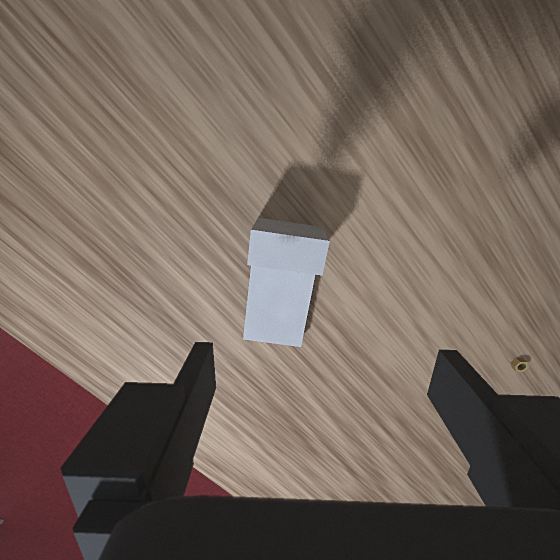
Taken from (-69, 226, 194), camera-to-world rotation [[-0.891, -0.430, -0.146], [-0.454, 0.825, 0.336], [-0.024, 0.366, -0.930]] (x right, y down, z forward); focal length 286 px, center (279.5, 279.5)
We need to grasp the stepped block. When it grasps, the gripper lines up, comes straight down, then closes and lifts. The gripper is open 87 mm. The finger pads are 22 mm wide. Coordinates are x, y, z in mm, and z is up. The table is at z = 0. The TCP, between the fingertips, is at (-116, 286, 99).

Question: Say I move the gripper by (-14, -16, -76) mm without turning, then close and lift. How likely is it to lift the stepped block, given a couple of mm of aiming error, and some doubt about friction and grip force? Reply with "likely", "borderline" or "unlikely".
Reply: unlikely

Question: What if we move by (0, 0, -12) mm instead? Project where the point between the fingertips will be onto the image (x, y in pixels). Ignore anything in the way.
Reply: (320, 350)

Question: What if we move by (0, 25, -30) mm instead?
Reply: (292, 365)
